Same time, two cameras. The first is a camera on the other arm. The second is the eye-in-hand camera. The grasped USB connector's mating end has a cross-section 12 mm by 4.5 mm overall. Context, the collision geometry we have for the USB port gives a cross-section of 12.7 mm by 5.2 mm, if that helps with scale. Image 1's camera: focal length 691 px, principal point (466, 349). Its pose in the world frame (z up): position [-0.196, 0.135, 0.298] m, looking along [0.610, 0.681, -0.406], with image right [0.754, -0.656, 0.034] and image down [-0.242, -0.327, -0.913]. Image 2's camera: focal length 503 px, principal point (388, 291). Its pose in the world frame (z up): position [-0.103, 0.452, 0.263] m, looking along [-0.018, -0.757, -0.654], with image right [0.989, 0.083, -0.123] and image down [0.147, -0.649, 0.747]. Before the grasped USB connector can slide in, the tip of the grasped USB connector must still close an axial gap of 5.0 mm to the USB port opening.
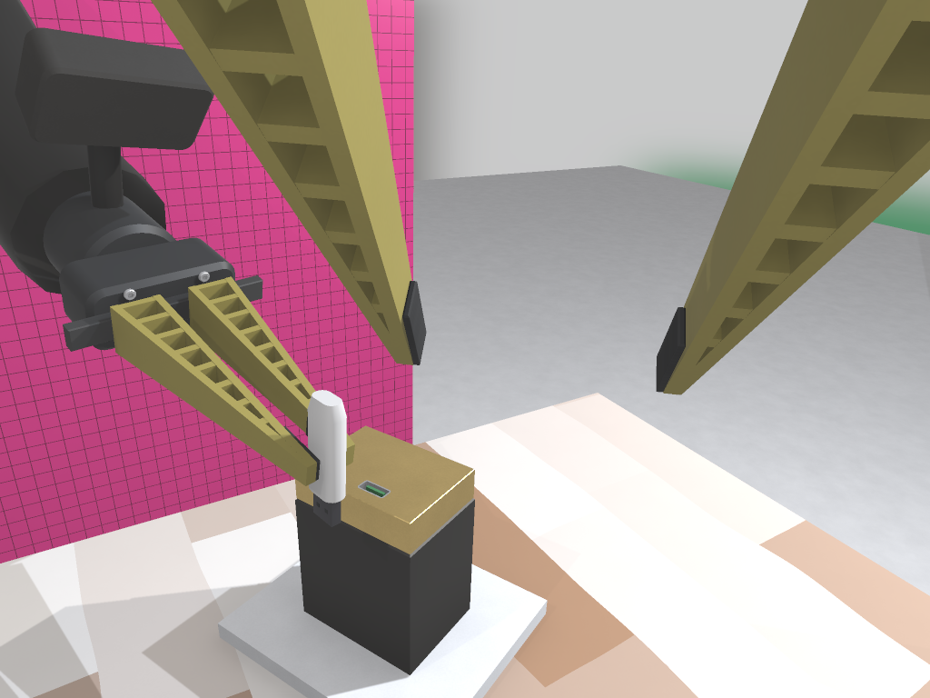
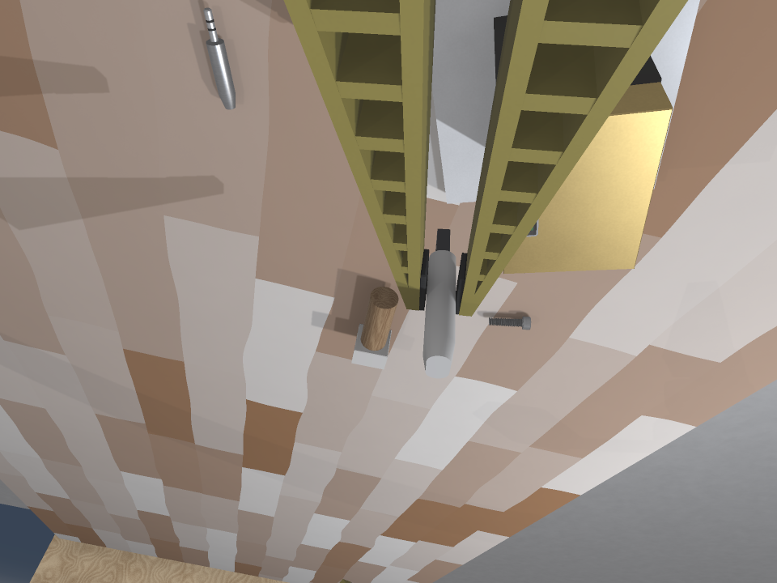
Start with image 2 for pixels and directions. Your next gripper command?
Tilt the grasped USB connector's tail end 3° toward the camera, pivoting on its tip. Turn it 10° counterclockwise, as seen from its tail end. Move the grasped USB connector 29.9 mm right and 3.4 mm toward the camera. Then guide it straight in.
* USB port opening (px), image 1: (374, 489)
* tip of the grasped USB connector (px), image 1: (327, 517)
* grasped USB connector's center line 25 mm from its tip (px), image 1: (327, 462)
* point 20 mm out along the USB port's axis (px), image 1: (373, 448)
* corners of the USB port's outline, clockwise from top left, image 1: (358, 486), (366, 481), (389, 491), (381, 497)
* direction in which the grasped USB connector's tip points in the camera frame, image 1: [-0.08, 0.91, 0.41]
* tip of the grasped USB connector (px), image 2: (442, 240)
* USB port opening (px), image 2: (528, 221)
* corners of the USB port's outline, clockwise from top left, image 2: (521, 207), (537, 206), (536, 234), (521, 235)
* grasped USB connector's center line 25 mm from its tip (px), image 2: (440, 295)
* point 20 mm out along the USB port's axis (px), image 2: (532, 262)
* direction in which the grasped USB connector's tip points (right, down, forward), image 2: [0.09, -0.78, 0.62]
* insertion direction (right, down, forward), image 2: [0.12, -0.75, 0.65]
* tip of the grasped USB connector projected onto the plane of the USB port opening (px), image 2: (443, 231)
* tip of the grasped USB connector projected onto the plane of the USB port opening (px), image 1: (327, 528)
